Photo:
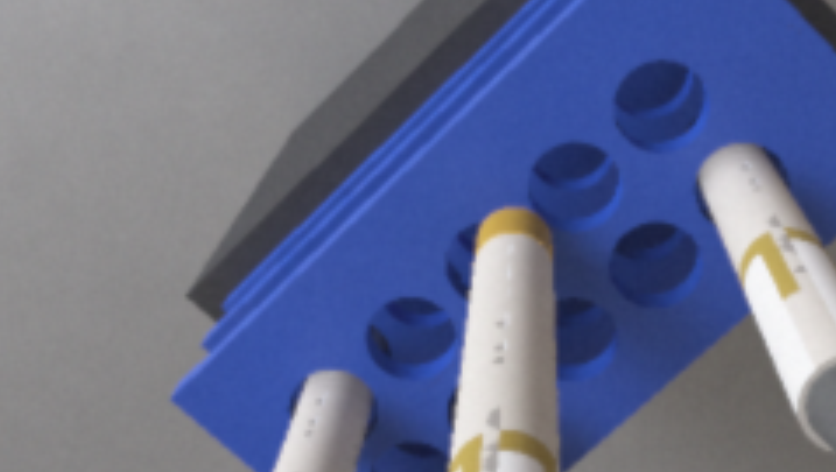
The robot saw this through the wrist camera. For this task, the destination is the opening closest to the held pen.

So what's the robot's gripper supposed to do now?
Move the held pen 3.1 mm left and 4.0 mm away from the camera. Then push it straight in.
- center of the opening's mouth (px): (491, 264)
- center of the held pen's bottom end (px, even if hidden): (514, 239)
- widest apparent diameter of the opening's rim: 93 px
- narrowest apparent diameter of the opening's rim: 86 px
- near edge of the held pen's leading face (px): (516, 211)
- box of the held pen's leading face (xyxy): [485, 211, 544, 267]
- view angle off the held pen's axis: 21°
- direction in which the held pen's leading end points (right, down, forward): [0.02, -0.26, 0.97]
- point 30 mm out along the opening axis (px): (484, 361)
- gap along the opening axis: 0.2 mm
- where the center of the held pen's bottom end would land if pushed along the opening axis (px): (514, 239)
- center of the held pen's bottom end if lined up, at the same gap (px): (491, 265)
